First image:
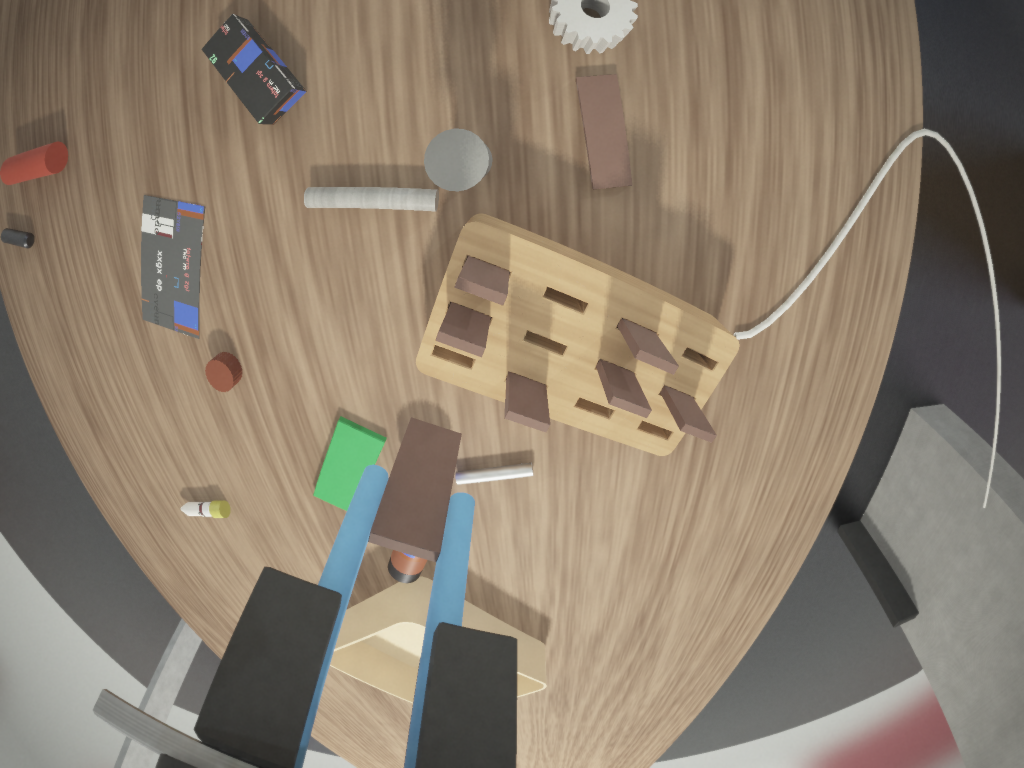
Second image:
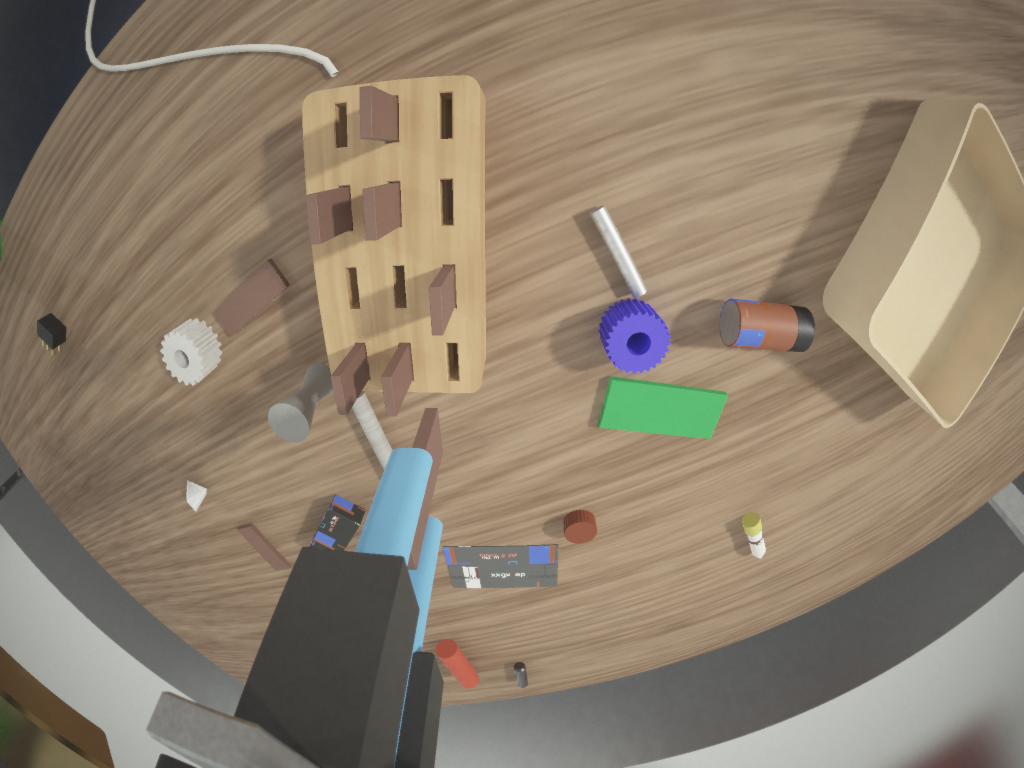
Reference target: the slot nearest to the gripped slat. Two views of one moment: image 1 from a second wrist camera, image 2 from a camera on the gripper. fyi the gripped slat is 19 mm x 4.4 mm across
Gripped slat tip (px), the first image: [435, 429]
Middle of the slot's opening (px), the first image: [453, 357]
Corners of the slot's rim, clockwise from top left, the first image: [434, 345], [474, 359], [471, 368], [431, 354]
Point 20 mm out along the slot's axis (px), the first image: [446, 377]
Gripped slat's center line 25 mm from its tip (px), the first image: [422, 475]
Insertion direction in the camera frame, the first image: [0.01, -0.48, 0.88]
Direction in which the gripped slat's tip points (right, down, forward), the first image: [0.01, -0.48, 0.88]
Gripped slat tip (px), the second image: [434, 430]
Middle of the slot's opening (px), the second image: [452, 363]
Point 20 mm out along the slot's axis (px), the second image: [446, 383]
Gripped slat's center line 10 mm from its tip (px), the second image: [429, 446]
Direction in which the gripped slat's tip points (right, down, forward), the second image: [0.01, -0.48, 0.88]
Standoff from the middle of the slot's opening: 57.6 mm
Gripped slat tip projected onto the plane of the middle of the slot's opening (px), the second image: [454, 360]
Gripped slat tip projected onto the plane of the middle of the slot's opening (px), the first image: [455, 360]
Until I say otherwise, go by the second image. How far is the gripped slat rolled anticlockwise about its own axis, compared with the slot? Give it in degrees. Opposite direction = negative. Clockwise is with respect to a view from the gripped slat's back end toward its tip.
+1.4
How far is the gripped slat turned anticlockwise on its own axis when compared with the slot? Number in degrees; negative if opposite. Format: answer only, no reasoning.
+1.4
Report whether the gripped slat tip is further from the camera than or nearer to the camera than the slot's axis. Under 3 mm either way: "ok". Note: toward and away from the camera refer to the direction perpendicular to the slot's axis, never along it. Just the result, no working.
ok
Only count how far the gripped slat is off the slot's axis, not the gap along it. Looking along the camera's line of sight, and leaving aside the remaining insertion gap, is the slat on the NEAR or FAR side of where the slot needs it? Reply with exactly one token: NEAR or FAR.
NEAR
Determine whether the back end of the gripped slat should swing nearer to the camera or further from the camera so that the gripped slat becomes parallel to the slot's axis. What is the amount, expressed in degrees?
0.0 deg
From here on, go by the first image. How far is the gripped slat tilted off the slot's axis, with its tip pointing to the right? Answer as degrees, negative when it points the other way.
0.0
